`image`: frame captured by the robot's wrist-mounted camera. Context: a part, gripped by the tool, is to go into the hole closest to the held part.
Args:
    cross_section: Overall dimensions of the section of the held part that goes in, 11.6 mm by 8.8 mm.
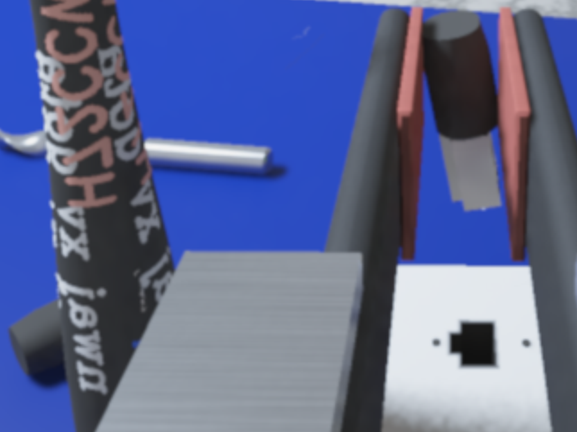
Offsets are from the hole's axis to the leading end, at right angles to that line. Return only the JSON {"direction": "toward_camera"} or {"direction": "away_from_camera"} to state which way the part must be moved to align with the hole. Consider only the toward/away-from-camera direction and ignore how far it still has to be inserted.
{"direction": "away_from_camera"}
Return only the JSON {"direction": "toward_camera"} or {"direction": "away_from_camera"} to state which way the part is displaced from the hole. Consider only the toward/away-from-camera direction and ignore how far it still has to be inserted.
{"direction": "toward_camera"}
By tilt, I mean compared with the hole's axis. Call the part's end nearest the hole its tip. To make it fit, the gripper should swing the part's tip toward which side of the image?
Left
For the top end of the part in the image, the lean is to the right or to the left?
left
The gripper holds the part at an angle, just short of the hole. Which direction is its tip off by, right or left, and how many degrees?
Right, 10 degrees
